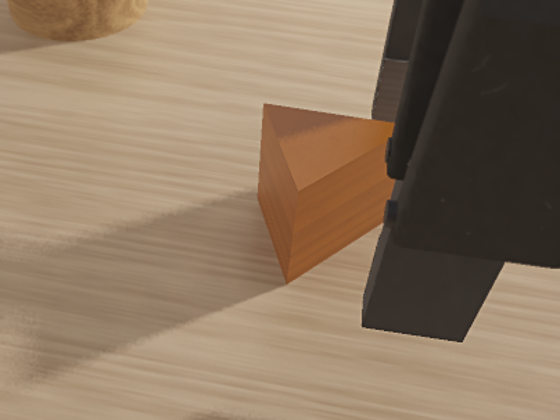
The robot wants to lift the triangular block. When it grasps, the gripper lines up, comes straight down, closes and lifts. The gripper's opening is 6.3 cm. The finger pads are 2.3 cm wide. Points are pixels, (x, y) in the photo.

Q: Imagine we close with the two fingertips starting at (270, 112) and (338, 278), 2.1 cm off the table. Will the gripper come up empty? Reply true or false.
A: false
